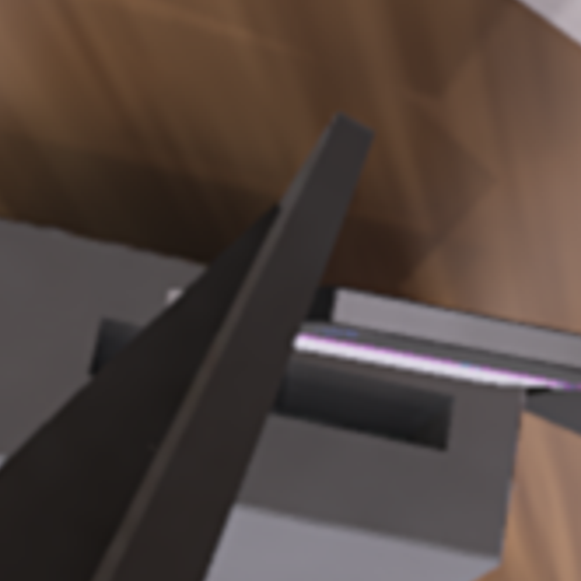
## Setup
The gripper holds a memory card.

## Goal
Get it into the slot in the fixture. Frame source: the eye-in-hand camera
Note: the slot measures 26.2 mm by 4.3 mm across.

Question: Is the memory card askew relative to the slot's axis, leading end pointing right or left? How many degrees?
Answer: left, 8 degrees
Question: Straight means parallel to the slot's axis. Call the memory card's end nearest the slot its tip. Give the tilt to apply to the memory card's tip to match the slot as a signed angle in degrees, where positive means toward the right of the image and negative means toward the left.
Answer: +8°
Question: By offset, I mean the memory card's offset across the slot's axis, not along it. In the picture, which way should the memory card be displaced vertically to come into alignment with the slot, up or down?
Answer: Down
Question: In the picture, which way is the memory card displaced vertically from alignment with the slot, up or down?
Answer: Up
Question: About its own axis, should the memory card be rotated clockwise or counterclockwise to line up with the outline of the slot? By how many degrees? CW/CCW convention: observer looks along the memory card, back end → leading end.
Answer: clockwise, 4 degrees
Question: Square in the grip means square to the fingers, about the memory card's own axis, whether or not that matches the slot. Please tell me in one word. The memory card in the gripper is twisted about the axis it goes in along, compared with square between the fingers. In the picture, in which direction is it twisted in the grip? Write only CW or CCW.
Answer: CCW
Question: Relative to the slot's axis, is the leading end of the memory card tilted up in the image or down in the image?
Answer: up
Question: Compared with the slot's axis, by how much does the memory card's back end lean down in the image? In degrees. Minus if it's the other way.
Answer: +15
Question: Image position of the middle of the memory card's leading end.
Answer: [333, 338]
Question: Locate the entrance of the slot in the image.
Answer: [276, 385]
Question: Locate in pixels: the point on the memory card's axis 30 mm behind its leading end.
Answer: [516, 342]
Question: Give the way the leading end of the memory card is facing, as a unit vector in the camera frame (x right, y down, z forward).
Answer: [-0.47, 0.13, 0.87]
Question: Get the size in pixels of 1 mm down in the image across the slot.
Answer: 13.8
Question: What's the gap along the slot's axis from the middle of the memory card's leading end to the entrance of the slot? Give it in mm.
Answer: 8.7 mm
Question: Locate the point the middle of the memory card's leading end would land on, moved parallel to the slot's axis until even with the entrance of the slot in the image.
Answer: [303, 371]
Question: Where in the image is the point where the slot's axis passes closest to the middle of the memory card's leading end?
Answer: [305, 352]
